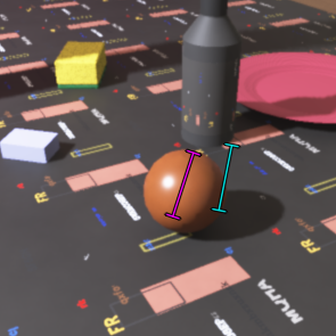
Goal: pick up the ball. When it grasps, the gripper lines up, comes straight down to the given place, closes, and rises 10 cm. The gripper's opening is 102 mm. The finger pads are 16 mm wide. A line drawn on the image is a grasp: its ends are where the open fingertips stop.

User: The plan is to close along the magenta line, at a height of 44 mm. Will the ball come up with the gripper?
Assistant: Yes.
